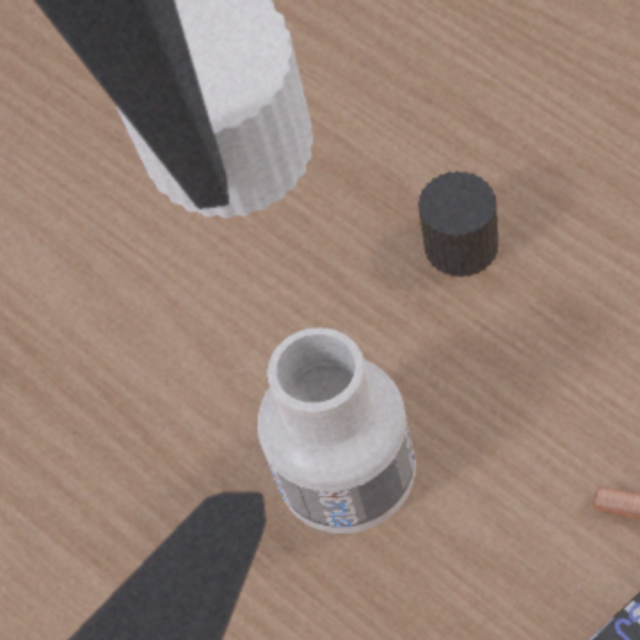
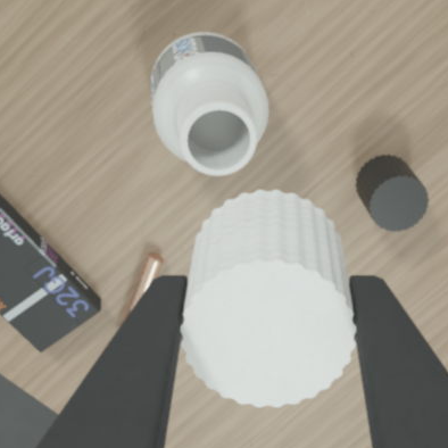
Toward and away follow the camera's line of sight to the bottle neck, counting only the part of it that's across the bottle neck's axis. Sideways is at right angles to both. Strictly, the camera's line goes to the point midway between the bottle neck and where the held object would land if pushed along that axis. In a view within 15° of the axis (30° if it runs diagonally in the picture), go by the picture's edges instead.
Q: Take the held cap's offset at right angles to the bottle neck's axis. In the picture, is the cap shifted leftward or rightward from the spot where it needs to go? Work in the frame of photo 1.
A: It's shifted leftward.
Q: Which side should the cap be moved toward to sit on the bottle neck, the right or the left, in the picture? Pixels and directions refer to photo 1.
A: right
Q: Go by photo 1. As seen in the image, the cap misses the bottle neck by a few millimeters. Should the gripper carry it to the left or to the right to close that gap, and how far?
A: To the right, 2.7 mm
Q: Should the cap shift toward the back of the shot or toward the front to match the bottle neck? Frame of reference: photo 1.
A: Toward the front
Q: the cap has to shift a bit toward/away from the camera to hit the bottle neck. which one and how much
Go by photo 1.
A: toward, 2.9 mm
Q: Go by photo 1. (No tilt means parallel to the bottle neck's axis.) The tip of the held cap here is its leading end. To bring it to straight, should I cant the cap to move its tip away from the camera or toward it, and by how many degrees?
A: Tip toward the camera, 8°
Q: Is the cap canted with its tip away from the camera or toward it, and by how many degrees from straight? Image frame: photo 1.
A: Tip away from the camera, 8°
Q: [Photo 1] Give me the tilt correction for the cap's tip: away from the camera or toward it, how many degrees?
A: Toward the camera, 8°
